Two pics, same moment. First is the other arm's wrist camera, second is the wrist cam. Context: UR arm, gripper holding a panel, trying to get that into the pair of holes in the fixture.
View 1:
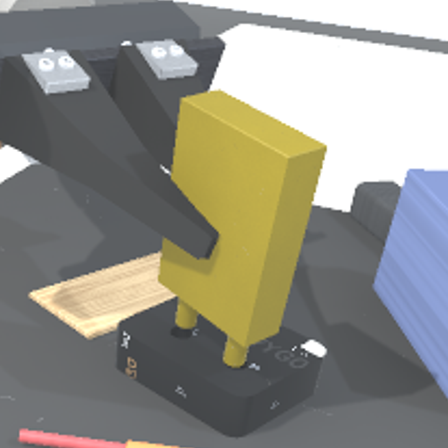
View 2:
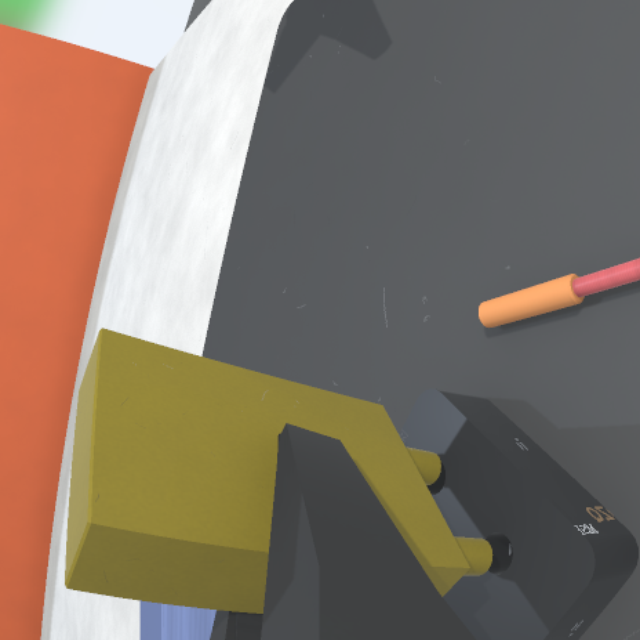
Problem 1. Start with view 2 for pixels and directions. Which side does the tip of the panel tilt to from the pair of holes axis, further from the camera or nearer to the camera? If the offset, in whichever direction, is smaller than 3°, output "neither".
neither

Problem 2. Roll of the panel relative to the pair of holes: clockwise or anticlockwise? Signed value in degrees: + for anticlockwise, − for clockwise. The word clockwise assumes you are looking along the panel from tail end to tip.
-7

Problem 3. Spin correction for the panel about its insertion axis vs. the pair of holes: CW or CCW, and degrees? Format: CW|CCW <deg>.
CCW 7

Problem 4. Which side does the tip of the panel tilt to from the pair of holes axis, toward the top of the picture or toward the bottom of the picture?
down
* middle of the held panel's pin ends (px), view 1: [209, 342]
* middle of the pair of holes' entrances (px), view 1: [208, 347]
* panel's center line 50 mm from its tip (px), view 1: [233, 213]
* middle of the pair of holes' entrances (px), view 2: [463, 513]
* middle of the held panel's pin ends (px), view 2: [455, 510]
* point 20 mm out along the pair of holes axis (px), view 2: [393, 513]
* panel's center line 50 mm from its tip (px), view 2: [244, 477]
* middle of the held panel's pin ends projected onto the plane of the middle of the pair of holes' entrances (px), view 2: [463, 510]
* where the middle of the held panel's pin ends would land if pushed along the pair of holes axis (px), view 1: [208, 348]
